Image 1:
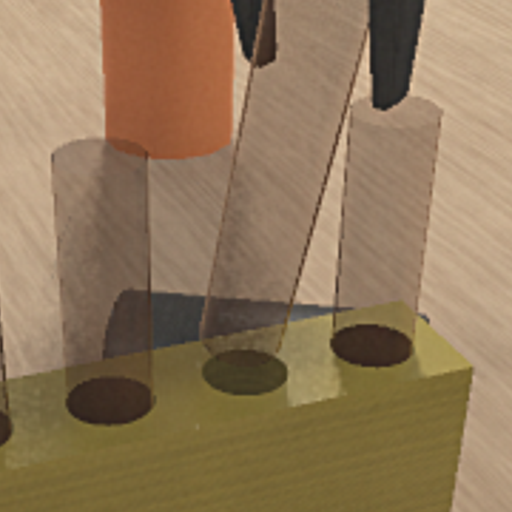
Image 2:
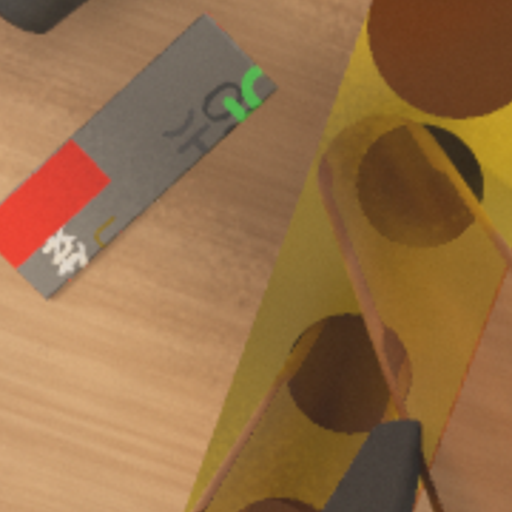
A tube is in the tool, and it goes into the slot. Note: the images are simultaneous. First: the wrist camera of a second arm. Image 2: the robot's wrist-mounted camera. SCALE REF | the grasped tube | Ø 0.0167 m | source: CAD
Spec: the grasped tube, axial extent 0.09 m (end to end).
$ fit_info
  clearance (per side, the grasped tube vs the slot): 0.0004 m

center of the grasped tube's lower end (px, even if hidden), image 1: (240, 337)
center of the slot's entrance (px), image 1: (244, 372)
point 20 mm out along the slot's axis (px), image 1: (247, 282)
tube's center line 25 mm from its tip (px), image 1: (260, 250)
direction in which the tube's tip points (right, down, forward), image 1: [-0.10, 0.54, 0.84]
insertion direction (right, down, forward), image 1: [0.01, 0.80, 0.60]
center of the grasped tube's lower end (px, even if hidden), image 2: (380, 172)
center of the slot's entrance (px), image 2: (420, 186)
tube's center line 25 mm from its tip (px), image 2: (420, 250)
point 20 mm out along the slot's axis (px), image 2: (398, 225)
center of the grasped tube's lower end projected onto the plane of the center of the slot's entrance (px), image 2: (386, 164)
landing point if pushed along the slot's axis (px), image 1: (239, 358)
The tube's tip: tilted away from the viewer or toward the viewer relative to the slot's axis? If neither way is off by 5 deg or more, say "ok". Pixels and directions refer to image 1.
away
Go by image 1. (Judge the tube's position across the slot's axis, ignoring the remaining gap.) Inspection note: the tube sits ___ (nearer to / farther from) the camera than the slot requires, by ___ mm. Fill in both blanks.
Farther from, 5.3 mm
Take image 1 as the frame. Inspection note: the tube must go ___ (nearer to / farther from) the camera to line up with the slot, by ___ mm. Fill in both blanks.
Nearer to, 5.3 mm
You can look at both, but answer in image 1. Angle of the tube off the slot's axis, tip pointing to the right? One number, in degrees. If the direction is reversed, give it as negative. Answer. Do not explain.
-8
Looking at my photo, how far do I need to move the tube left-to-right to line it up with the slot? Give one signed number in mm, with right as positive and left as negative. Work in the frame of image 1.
+1.1 mm
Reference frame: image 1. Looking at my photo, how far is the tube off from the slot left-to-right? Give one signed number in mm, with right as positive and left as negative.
-1.1 mm
